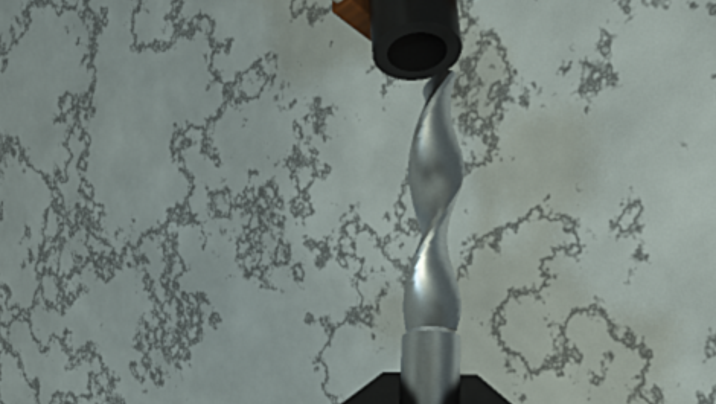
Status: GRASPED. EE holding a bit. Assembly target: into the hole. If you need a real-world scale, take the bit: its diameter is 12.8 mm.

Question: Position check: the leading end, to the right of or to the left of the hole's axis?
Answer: Right

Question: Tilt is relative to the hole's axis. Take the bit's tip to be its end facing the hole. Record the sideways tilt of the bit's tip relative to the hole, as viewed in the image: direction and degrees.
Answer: Right, 7°

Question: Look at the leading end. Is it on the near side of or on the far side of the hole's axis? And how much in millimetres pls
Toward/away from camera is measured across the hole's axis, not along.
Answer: 5.8 mm to the far side

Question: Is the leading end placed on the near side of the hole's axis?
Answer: No

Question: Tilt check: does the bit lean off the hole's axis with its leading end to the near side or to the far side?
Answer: Near side

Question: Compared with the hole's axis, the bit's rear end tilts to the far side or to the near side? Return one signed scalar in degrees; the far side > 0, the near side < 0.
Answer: +3
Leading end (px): (439, 84)
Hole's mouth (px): (417, 52)
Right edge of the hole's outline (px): (447, 49)
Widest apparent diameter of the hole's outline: 60 px
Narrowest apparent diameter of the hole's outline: 39 px
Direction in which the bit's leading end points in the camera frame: [0.04, -0.98, 0.18]
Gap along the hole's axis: 4.7 mm
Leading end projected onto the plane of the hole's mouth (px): (437, 66)
